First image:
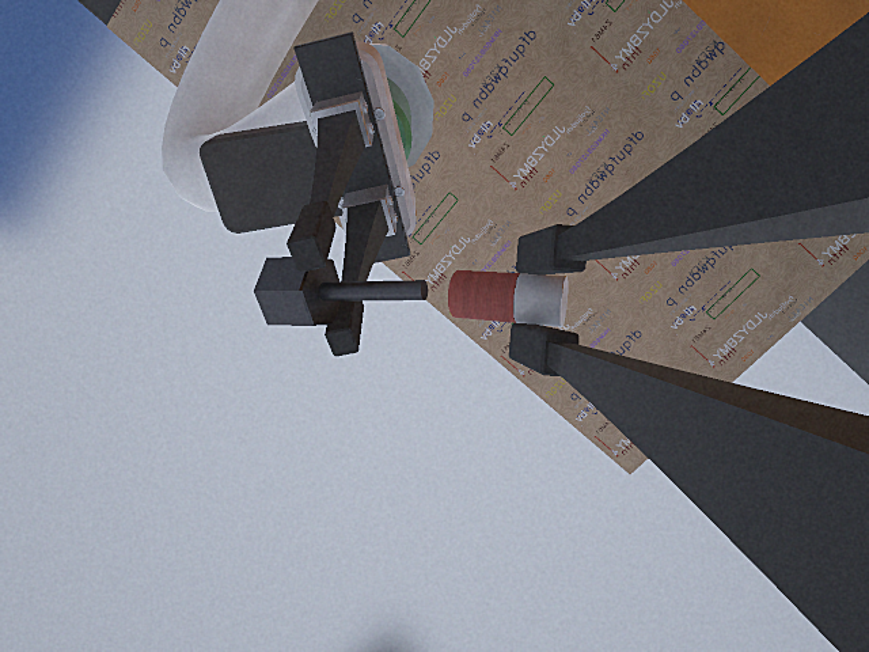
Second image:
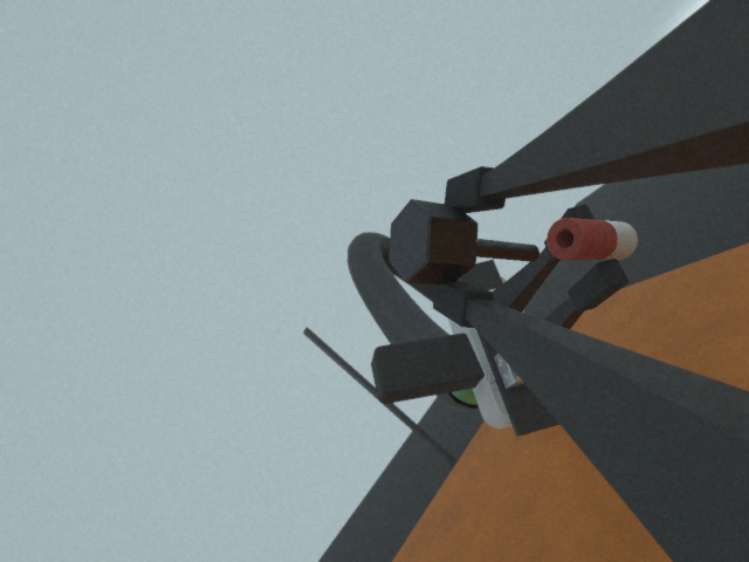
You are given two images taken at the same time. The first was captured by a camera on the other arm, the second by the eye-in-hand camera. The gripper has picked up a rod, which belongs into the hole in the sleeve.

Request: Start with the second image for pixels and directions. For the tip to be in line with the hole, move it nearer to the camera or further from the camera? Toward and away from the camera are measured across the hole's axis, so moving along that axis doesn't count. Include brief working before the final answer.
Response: The second image: tip at [532, 253], hole at [563, 238]
The first image: tip at [424, 290], hole at [455, 293]
Let g be the gap along the axis, d the offset away from the second image's camera, and s the offset downward in the second image
s ≈ 4.3 mm
In the second image it looks 7.9 mm out along the axis: 0.58 g + 0.81 d - 0.02 s = 7.9
In the first image it looks 7.4 mm out along the axis: 0.95 g + 0.27 d + 0.17 s = 7.4
Solving: g = 5.3 mm, d = 6.1 mm
So: nearer
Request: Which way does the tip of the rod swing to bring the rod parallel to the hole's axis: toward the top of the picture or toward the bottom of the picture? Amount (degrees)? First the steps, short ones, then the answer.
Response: Tip at [532, 253]
30 mm back along its center line: [448, 245]
If it were straight, that would be at [452, 252]
The difference has a component of 7.2 px toward the top of the picture
At about 3.98 px/mm, that's 7.2 / 3.98 = 1.8 mm
Its back end leans asin(1.8 / 30) = 3° that way, so its tip points toward the bottom of the picture
So: up, 3°
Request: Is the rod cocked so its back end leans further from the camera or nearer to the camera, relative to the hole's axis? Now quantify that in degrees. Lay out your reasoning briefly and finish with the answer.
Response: Tip at [532, 253]
30 mm back along its center line: [448, 245]
If it were straight, that would be at [452, 252]
The difference has a component of 3.9 px further from the camera
At about 2.63 px/mm, that's 3.9 / 2.63 = 1.5 mm
Its back end leans asin(1.5 / 30) = 3° that way, so its tip points nearer to the camera
So: further, 3°
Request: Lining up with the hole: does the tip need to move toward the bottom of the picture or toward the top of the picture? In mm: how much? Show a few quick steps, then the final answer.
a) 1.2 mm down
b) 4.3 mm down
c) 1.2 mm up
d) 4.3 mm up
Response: Tip at [532, 253], hole at [563, 238]
Gap along the axis ≈ 5.4 mm
Pushed straight in, it lands at [544, 253]
Its miss has a component of 15.0 px toward the bottom of the picture
Scale that way ≈ 3.51 px/mm
Offset = 15.0 / 3.51 = 4.3 mm
So: d
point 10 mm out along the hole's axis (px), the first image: [418, 291]
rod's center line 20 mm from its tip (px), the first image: [351, 291]
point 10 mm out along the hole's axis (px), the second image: [540, 238]
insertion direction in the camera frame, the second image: [0.86, -0.03, 0.51]
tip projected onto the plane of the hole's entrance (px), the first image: [445, 291]
